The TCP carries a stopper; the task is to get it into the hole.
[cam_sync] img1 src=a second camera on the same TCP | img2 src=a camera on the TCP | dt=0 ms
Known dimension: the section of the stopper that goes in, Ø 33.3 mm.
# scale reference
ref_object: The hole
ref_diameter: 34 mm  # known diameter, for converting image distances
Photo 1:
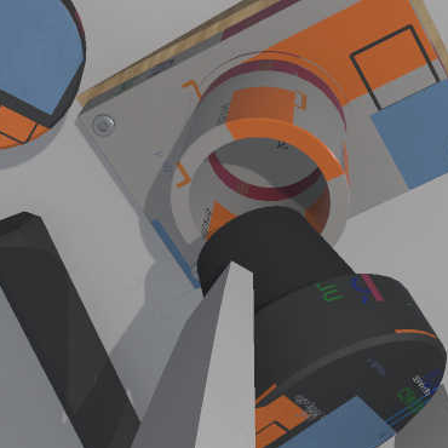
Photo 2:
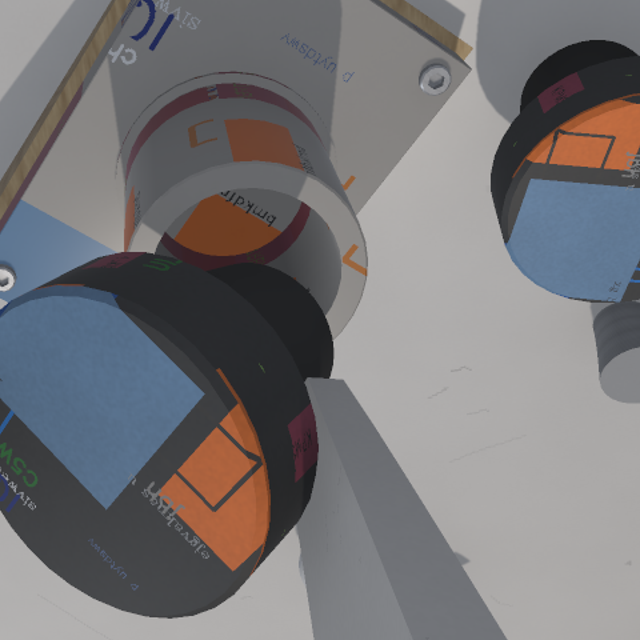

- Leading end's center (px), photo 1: (253, 248)
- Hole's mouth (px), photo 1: (259, 202)
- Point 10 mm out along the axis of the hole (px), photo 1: (256, 222)
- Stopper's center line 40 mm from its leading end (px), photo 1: (333, 401)
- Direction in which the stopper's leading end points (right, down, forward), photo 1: [-0.43, -0.66, 0.62]
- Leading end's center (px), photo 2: (258, 340)
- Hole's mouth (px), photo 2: (245, 277)
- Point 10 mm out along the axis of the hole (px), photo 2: (251, 304)
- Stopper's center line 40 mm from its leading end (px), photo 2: (115, 450)
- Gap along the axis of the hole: 22 mm
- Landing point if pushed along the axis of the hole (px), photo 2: (245, 276)
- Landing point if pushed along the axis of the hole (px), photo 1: (259, 202)
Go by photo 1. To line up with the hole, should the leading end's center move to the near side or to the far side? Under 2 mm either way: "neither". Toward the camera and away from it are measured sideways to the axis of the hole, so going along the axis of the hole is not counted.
neither
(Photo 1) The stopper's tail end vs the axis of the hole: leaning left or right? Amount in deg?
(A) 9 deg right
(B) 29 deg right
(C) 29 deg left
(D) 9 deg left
B
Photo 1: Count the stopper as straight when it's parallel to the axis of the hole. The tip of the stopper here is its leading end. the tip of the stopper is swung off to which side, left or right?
left
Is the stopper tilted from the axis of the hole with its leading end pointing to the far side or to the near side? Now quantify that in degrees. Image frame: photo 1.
Near side, 19 deg
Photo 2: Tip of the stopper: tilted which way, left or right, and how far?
31° to the right
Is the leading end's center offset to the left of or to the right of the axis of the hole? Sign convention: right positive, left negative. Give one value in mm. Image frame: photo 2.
0
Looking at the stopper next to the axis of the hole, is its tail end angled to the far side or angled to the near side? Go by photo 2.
Near side
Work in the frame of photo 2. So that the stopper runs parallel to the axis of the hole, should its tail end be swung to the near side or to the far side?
Far side
